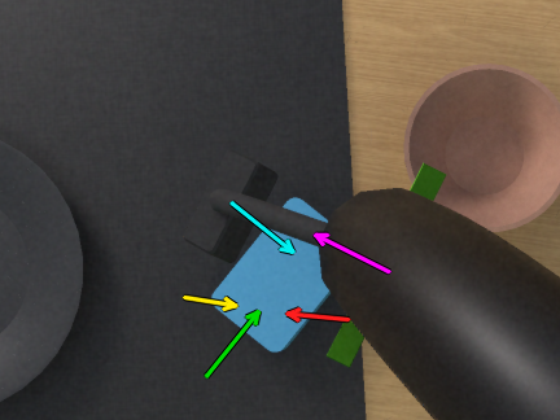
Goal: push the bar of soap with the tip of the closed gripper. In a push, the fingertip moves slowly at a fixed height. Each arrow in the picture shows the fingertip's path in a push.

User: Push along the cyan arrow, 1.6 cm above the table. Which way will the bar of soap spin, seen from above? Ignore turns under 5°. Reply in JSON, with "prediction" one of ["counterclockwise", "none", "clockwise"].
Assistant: {"prediction": "clockwise"}
